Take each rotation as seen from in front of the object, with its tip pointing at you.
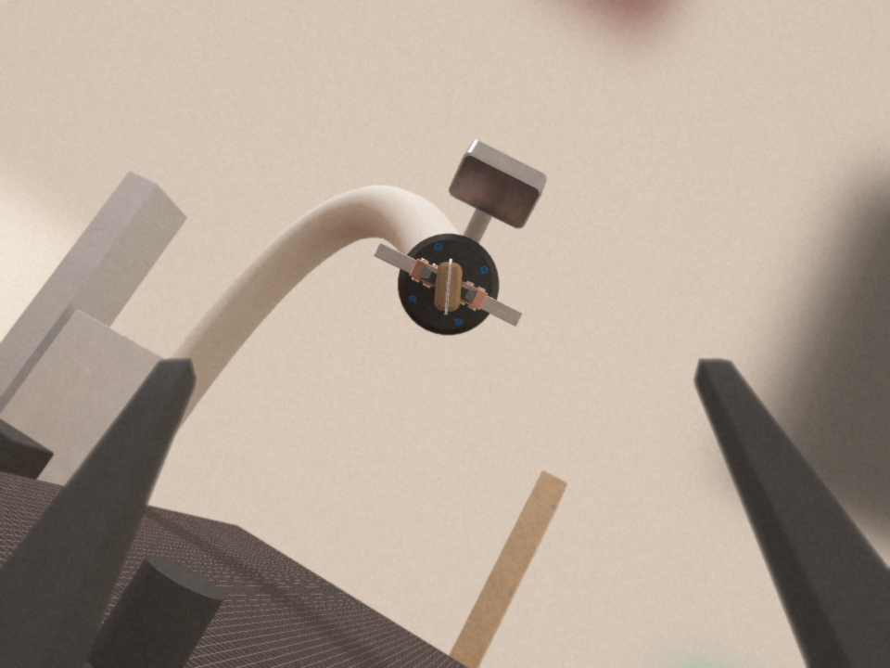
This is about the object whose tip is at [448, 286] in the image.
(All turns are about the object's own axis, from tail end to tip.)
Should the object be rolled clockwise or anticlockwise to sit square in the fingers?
clockwise
